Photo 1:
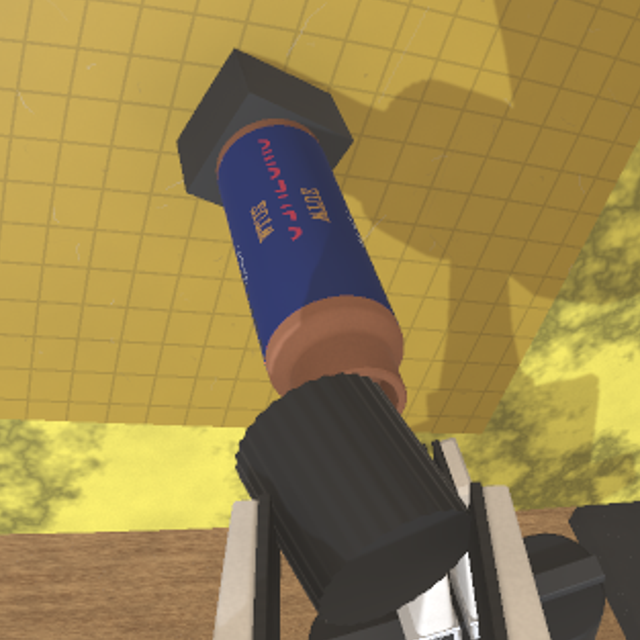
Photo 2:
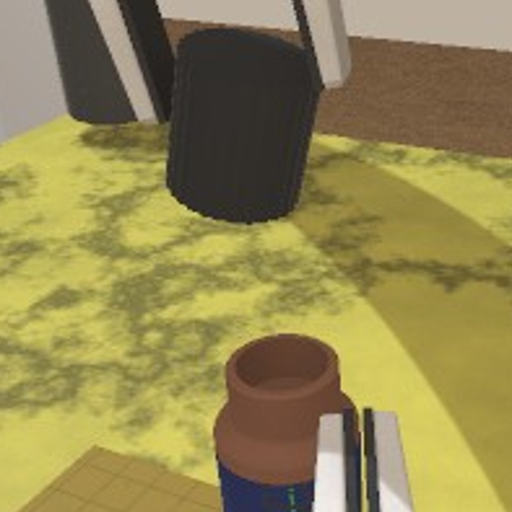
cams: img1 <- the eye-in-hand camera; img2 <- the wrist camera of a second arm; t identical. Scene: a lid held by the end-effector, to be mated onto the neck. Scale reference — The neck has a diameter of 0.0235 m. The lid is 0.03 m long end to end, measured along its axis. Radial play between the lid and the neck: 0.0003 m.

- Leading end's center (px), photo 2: (233, 187)
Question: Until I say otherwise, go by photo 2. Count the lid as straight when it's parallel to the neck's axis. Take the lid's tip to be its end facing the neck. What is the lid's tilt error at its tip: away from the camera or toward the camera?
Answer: The tip is off by 9° away from the camera.
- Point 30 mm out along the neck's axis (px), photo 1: (394, 520)
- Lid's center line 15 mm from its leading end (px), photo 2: (242, 125)
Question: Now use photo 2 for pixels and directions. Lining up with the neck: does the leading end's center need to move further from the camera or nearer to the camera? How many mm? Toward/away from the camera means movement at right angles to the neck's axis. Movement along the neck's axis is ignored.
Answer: 29.3 mm nearer
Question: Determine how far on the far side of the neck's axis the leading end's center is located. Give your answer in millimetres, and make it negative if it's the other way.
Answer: 29.3
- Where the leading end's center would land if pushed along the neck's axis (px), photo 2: (244, 295)
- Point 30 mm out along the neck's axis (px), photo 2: (271, 232)
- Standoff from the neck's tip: 27.3 mm
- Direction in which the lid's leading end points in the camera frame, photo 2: [-0.24, 0.77, 0.59]
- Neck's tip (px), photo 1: (354, 409)
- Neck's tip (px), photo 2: (282, 363)
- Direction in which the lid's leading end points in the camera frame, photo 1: [-0.52, -0.68, 0.53]
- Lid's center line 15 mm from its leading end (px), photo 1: (353, 499)
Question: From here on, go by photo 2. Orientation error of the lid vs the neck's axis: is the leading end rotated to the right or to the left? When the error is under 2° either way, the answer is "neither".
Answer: Left
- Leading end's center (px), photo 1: (311, 434)
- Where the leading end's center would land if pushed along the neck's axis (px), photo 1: (279, 329)
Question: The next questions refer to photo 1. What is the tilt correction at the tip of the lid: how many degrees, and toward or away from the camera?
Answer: 8° away from the camera
